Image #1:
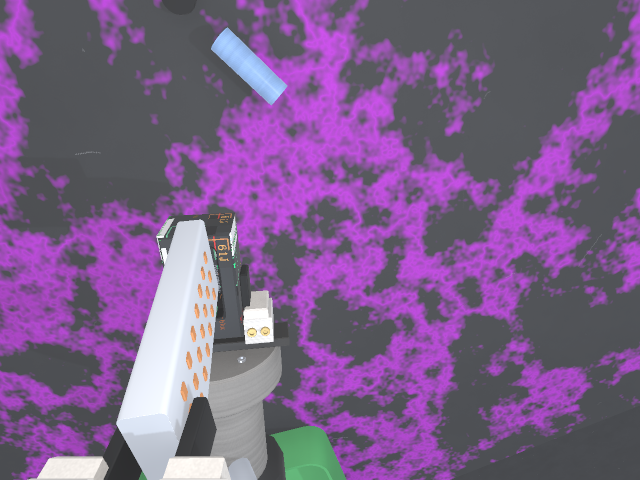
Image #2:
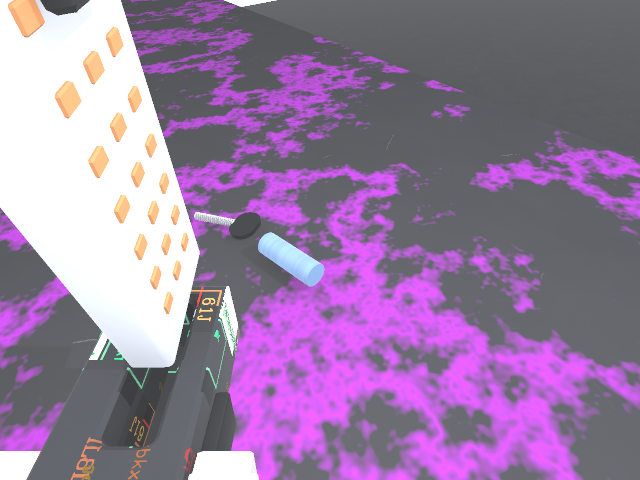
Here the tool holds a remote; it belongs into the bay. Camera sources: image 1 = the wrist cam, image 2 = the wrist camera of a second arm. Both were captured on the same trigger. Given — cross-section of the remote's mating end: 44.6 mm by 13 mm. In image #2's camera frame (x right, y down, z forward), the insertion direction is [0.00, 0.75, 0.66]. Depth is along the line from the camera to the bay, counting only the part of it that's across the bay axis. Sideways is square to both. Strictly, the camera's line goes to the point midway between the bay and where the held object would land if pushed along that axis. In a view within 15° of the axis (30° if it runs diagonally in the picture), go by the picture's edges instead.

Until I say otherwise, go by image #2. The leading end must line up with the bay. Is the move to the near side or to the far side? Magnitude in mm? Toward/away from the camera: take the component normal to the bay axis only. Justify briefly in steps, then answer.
Image #2: leading end at (168, 301), bay at (153, 362)
Image #1: leading end at (199, 257), bay at (206, 285)
Let g be the gap along the axis, d the offset away from image #2's camera, and s the offset to the right in image #2
s ≈ 11.1 mm
In image #2 it looks 14.7 mm out along the axis: 0.61 g + 0.79 d - 0.06 s = 14.7
In image #1 it looks -13.2 mm out along the axis: 0.55 g - 0.47 d - 0.69 s = -13.2
Solving: g = 3.9 mm, d = 16.4 mm
Final answer: Near side, 16.4 mm
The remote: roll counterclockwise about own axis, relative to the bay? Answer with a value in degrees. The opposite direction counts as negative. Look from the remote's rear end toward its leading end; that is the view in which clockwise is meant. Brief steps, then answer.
Across its leading end, its midline runs from (148, 301) to (188, 301)
Matched to the bay, that would run from (148, 300) to (188, 301)
So it's rolled about 2° counterclockwise
Final answer: +2
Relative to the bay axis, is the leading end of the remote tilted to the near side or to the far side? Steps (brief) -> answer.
Leading end at (168, 301)
50 mm back along its center line: (111, 184)
If it were straight, that would be at (113, 168)
The difference has a component of 13.3 px to the near side
At about 2.13 px/mm, that's 13.3 / 2.13 = 6.2 mm
Its rear end leans asin(6.2 / 50) = 7° that way, so its leading end points to the far side
Final answer: Far side
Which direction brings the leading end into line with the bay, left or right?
Left
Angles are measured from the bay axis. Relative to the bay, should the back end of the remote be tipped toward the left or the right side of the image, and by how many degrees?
Toward the right side, 2 degrees
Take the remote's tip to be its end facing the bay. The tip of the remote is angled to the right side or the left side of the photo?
It is angled to the right side.
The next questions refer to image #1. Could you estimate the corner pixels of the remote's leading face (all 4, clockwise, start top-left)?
(176, 221), (203, 219), (219, 289), (195, 292)
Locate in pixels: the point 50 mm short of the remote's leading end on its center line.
(186, 328)
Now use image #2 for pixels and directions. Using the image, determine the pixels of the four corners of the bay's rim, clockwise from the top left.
(155, 301), (196, 301), (151, 444), (95, 444)
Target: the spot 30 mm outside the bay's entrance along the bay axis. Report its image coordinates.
(117, 296)
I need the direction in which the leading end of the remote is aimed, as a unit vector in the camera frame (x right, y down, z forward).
[-0.04, 0.66, 0.75]
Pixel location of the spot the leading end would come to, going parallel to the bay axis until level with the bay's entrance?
(171, 308)
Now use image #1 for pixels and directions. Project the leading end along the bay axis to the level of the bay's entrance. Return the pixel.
(200, 254)
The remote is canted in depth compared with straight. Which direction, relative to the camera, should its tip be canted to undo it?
Away from the camera
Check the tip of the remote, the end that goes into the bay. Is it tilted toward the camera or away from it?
Toward the camera
